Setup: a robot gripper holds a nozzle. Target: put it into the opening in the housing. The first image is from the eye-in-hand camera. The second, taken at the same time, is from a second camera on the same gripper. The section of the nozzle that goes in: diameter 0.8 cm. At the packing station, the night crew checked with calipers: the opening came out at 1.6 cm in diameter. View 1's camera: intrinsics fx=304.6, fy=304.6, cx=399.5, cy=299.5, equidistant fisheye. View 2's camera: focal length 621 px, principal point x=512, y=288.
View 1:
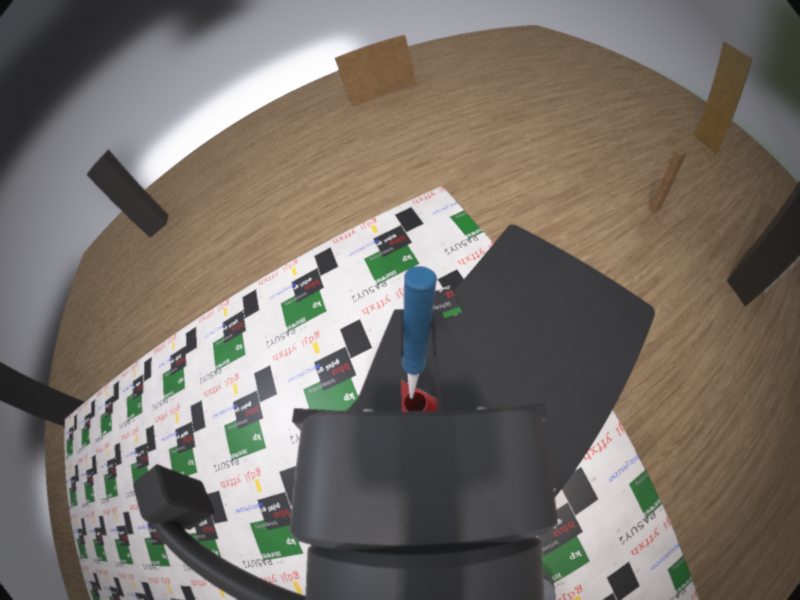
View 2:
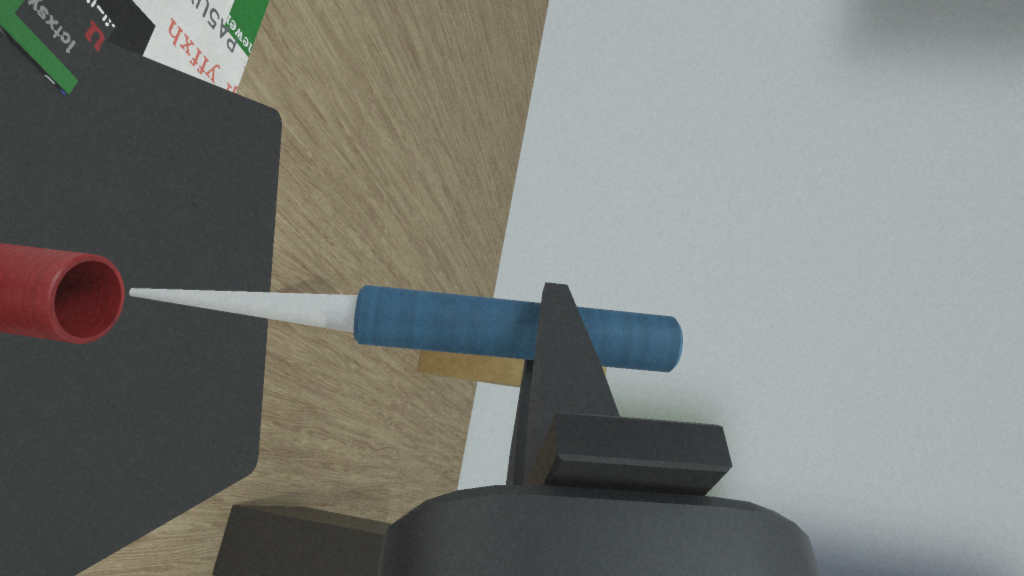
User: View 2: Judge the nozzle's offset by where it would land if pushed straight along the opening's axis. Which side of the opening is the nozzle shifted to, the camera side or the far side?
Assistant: The far side, 0.6 mm.

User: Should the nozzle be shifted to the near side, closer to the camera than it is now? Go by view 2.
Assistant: Yes

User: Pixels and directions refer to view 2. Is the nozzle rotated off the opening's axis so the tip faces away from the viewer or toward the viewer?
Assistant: toward

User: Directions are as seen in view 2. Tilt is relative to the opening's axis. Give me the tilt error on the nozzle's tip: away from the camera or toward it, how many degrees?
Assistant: Toward the camera, 17.3°

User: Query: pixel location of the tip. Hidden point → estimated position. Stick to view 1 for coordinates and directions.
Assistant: x=411, y=397

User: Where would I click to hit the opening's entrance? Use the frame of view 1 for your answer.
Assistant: x=415, y=402

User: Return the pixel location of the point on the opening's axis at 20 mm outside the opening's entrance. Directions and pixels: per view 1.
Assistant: x=409, y=397

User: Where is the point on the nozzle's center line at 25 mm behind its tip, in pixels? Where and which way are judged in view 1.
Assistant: x=412, y=381

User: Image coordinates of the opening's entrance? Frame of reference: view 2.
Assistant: x=89, y=299

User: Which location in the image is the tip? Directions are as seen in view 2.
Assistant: x=131, y=292

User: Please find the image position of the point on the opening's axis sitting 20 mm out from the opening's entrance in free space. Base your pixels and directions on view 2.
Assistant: x=175, y=310

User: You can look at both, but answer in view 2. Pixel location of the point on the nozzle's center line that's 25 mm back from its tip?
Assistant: x=258, y=304

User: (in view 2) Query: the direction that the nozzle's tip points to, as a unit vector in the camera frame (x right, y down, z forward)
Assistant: [-0.99, -0.10, -0.12]

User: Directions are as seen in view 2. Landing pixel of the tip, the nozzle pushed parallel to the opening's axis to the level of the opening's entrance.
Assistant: x=94, y=287

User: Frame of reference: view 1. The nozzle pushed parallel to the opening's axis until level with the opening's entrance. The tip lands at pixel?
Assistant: x=413, y=399

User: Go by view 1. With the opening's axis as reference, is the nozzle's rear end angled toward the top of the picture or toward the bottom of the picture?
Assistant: up
